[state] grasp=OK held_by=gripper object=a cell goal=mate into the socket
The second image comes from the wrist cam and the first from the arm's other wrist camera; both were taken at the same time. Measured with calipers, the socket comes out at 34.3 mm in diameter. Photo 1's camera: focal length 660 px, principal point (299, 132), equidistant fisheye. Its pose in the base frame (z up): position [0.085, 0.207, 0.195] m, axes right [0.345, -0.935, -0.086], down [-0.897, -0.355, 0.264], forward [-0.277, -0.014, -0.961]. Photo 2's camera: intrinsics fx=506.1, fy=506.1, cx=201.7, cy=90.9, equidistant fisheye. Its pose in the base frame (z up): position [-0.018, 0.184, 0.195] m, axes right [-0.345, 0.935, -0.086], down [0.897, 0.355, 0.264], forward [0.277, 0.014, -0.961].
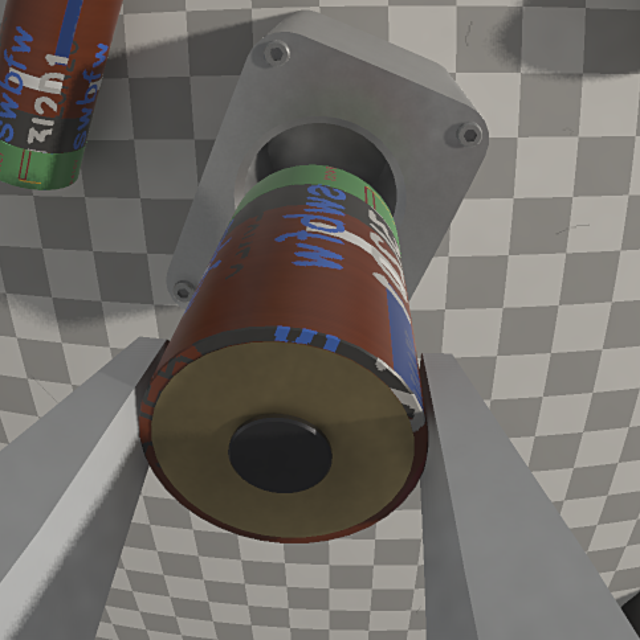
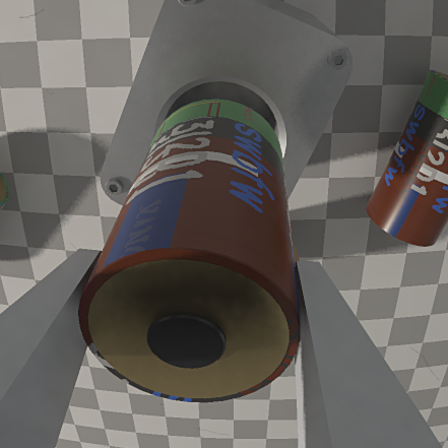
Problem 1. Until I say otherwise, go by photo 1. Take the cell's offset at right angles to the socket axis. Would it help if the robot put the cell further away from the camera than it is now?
No

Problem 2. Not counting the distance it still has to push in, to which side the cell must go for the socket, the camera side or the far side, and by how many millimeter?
To the camera side, 2.0 mm.

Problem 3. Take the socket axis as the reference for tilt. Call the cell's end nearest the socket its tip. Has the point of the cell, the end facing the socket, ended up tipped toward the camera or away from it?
Away from it
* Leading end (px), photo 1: (312, 245)
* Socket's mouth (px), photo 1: (319, 200)
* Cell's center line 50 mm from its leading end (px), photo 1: (289, 396)
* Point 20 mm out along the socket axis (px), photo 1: (313, 237)
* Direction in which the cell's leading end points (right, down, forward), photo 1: [0.08, -0.22, 0.97]
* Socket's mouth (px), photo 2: (219, 140)
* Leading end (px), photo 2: (216, 161)
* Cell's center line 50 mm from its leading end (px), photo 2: (194, 291)
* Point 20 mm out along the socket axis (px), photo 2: (215, 169)
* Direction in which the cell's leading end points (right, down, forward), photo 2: [0.09, -0.30, 0.95]
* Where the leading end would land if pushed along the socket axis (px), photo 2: (220, 134)
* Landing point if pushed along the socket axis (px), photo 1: (318, 208)

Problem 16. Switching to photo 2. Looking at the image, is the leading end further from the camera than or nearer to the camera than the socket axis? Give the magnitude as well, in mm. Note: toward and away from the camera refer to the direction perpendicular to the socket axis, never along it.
Nearer, 2.0 mm
